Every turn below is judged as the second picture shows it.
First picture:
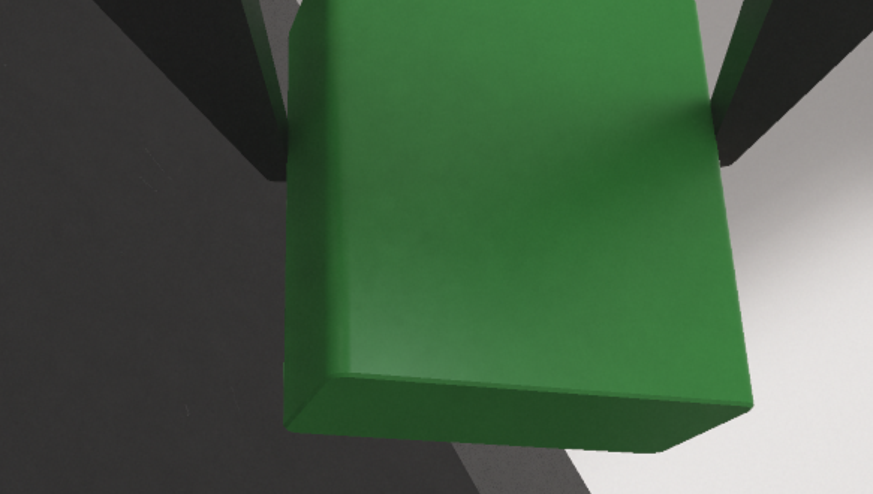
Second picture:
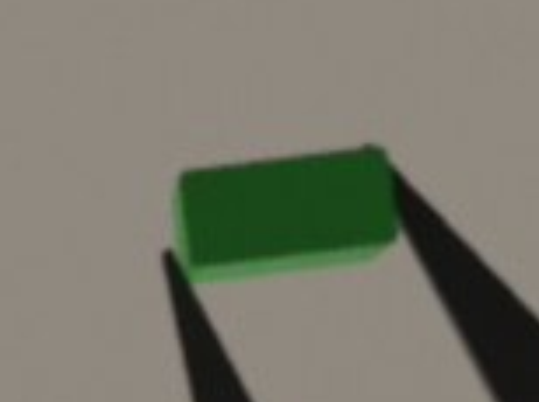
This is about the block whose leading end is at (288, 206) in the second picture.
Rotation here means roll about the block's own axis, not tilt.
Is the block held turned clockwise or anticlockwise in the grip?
Clockwise
